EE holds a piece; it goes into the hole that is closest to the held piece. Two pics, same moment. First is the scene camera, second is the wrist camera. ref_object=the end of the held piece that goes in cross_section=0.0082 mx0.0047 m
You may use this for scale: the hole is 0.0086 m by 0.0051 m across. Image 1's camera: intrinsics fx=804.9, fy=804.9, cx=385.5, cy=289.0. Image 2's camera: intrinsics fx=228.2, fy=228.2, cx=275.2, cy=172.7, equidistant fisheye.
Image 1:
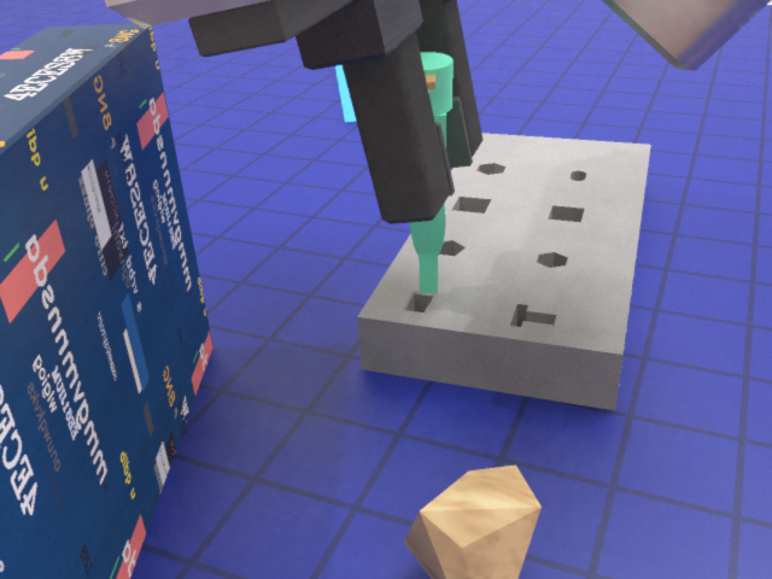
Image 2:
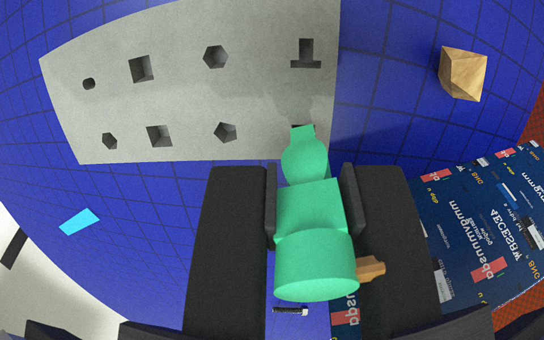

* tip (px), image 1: (428, 285)
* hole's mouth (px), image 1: (418, 301)
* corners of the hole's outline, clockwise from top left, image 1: (414, 292), (432, 294), (423, 311), (404, 309)
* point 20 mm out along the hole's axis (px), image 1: (416, 232)
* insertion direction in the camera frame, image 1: [0.05, 0.86, 0.52]
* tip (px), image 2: (302, 131)
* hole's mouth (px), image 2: (303, 131)
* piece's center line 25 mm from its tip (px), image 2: (307, 176)
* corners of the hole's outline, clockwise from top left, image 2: (292, 125), (315, 125), (314, 137), (292, 137)
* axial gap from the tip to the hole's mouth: 4.7 mm
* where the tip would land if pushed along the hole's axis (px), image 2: (301, 125)
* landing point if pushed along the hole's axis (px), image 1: (429, 301)
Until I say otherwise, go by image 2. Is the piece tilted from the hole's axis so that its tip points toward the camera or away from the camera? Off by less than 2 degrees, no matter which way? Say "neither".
neither
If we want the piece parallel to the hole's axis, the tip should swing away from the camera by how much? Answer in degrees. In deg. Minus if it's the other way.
-0.4
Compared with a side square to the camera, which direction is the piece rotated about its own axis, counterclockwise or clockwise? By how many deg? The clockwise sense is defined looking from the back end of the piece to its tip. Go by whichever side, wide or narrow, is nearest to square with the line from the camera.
7.3 degrees counterclockwise
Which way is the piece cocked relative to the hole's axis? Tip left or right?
right
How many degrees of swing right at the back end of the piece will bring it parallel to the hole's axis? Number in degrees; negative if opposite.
1.5
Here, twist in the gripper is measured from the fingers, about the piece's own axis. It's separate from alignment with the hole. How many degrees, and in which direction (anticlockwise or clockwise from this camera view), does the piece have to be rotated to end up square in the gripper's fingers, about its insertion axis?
15.5°, clockwise
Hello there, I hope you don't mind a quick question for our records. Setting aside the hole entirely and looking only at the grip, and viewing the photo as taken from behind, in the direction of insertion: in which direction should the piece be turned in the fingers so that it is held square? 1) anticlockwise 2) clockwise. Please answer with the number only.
2
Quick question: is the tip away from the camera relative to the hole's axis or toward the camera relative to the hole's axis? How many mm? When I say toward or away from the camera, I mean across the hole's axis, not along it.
2.7 mm toward
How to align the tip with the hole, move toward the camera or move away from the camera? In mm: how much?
2.7 mm away
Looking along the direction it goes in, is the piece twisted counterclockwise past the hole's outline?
Yes.
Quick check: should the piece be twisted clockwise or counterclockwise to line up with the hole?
clockwise
